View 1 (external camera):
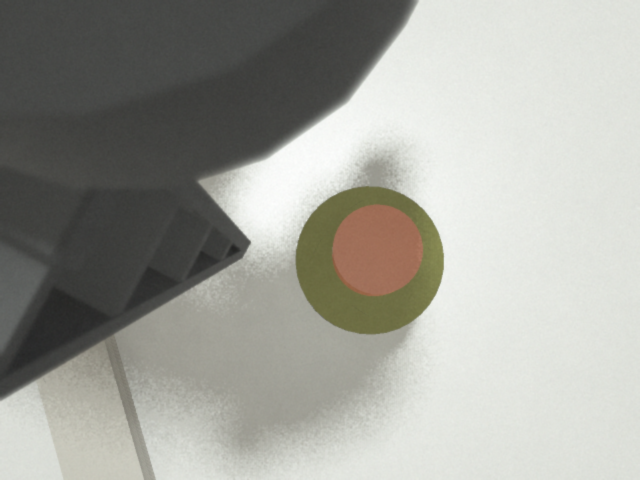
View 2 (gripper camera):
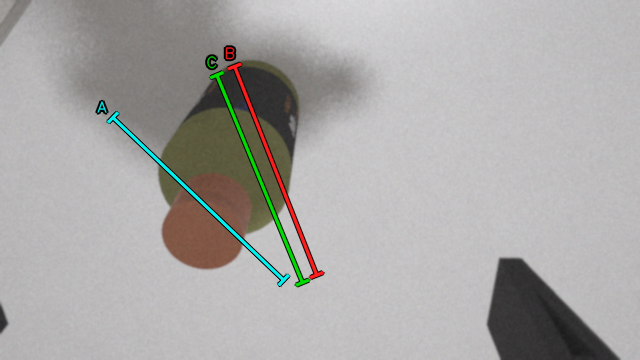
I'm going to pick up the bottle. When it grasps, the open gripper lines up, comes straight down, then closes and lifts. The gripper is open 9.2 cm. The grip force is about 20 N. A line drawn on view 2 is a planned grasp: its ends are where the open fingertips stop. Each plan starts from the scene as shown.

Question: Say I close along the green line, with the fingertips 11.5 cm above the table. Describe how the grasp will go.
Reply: It slips out as the fingers close.

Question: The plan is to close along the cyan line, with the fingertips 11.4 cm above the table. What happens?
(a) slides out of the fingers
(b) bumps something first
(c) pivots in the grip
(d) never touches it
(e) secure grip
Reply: e
